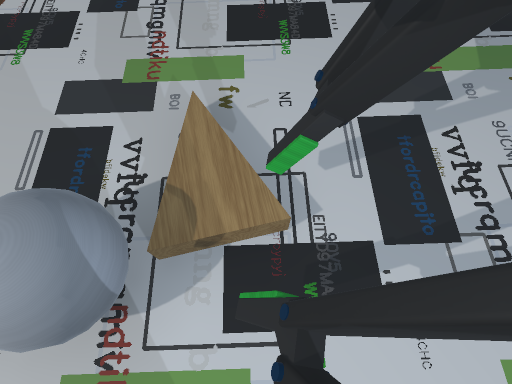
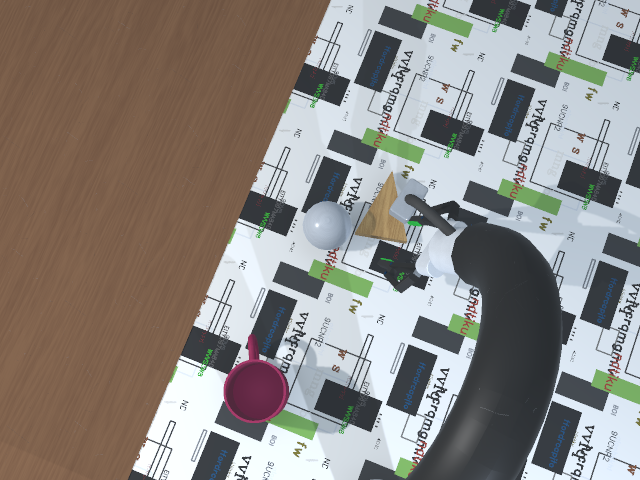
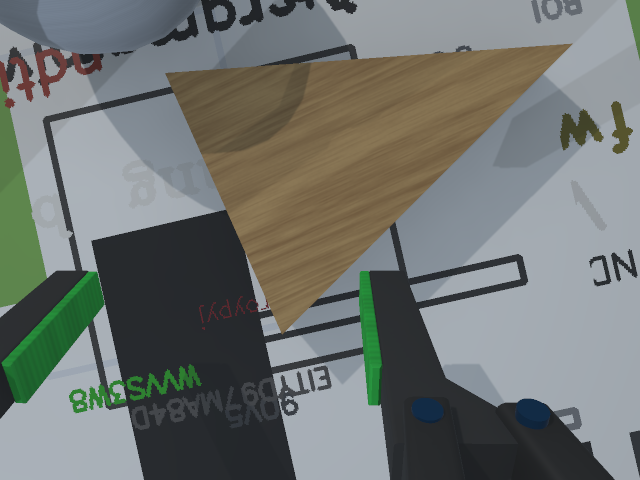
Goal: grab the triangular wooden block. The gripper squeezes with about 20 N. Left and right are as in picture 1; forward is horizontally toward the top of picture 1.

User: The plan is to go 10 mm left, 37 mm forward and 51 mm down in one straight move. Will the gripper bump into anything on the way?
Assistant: Yes
